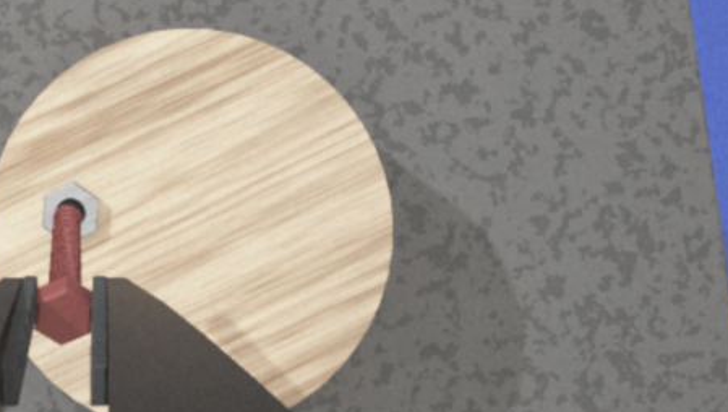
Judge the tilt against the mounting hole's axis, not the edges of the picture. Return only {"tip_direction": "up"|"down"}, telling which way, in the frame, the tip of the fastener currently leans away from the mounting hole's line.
{"tip_direction": "up"}
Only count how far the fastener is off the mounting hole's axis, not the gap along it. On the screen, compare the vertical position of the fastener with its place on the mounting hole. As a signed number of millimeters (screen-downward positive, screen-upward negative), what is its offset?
-2 mm
